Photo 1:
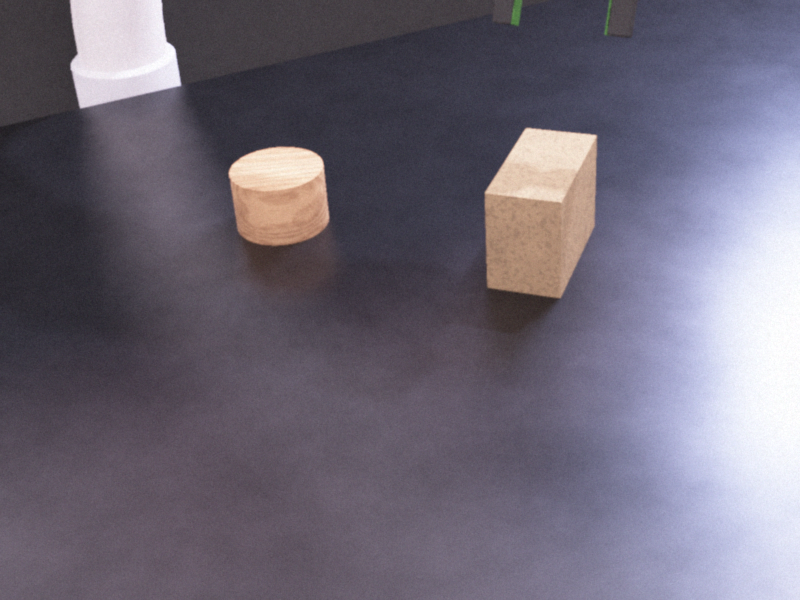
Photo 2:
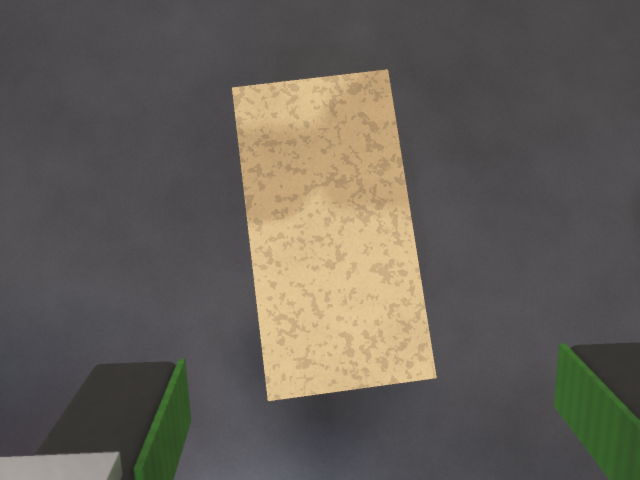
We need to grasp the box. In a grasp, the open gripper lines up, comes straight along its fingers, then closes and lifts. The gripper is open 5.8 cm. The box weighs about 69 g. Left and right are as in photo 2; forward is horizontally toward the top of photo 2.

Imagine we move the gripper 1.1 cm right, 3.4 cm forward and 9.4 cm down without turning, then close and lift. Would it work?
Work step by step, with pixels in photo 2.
Open fingertips: (284, 253) and (464, 247)
Their height above the table: 4.3 cm
Way in: a finger hits the box at (280, 300).
Answer: No.

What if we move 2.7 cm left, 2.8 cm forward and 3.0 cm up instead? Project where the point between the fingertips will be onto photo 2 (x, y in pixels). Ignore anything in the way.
(161, 151)

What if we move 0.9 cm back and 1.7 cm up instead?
(388, 462)

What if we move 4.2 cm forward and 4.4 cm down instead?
(351, 188)
